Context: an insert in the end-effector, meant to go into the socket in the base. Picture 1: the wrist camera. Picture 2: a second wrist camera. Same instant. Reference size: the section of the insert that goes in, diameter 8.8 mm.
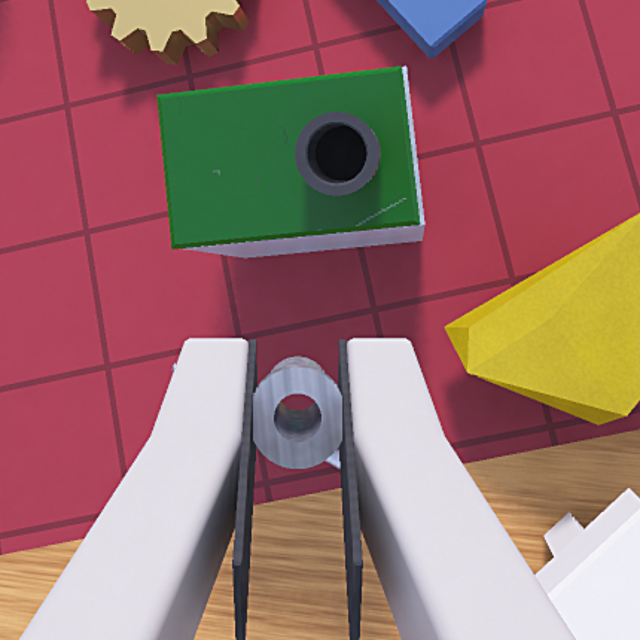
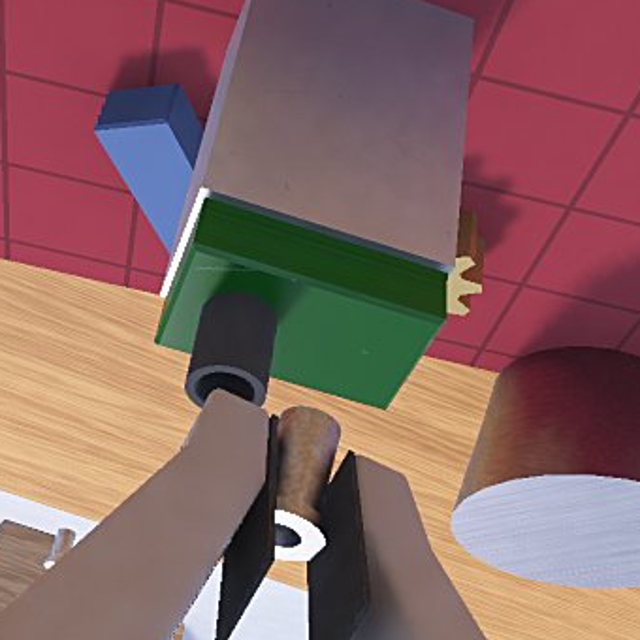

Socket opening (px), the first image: (336, 153)
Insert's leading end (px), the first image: (297, 388)
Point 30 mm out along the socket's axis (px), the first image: (320, 153)
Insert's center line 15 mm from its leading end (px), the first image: (297, 414)
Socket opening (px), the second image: (225, 391)
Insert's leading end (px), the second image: (310, 426)
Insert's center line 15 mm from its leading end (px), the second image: (283, 521)
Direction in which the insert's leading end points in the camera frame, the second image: [0.22, -0.66, 0.72]
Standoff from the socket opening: 25 mm
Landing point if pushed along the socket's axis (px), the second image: (326, 288)
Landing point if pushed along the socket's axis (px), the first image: (315, 349)
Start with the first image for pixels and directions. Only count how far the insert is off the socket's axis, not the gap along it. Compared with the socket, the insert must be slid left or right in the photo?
Right
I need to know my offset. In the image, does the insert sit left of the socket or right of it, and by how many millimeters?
Left of it, 4 mm
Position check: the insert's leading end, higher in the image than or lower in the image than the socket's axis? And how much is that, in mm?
Lower, 33 mm
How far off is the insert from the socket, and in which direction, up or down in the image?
33 mm down
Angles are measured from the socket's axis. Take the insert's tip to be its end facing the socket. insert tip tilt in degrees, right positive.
-7
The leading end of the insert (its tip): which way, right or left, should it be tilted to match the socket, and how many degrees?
Right, 7°
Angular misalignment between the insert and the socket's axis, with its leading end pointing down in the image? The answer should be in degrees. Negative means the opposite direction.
3
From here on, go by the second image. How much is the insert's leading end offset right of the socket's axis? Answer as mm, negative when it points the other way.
14
